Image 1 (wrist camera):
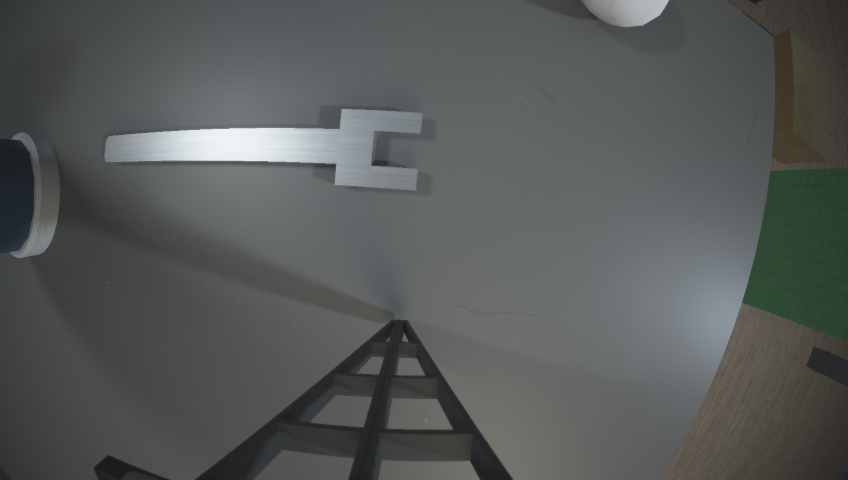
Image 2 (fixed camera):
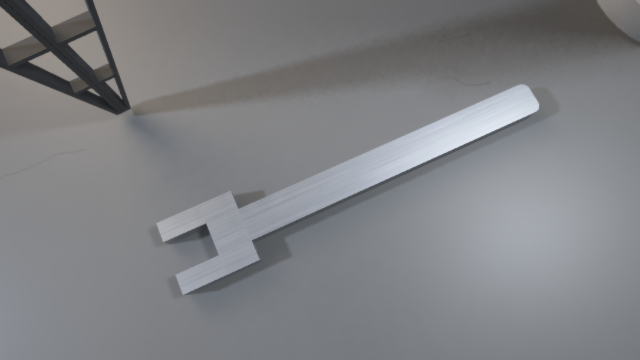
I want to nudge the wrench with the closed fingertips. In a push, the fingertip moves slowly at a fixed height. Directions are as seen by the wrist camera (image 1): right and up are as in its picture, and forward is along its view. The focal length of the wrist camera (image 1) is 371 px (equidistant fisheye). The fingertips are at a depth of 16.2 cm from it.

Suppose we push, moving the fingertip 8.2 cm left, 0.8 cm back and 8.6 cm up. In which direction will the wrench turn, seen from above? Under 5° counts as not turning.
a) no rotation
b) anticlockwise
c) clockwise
a

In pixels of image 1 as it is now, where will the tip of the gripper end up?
(227, 139)
